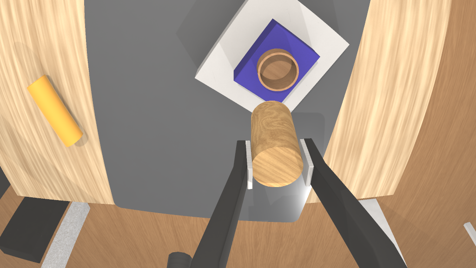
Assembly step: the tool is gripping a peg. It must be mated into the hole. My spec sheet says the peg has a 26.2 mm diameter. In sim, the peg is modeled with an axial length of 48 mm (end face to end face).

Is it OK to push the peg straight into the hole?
Not yet. Swing the peg's tail end 3 degrees right, pivoting on its leading end. Shift the peg 14 mm right and 16 mm to the near side. Then push it straight in.

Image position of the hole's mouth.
[278, 72]

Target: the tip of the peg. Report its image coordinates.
[271, 118]

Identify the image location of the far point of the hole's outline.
[283, 88]

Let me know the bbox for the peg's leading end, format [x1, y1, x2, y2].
[250, 100, 291, 135]

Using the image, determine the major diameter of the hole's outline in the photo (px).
37 px

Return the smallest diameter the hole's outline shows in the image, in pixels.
34 px

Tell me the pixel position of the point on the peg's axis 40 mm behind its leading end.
[276, 157]

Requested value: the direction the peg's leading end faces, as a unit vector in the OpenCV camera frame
[0.04, -0.55, 0.83]

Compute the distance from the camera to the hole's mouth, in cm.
19.6 cm

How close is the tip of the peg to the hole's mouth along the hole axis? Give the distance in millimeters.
32 mm

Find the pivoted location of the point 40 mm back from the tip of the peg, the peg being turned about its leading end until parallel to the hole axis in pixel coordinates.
[280, 157]

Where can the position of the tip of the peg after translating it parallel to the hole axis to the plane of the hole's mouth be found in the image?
[266, 97]

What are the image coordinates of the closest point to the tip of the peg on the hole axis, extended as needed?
[286, 90]
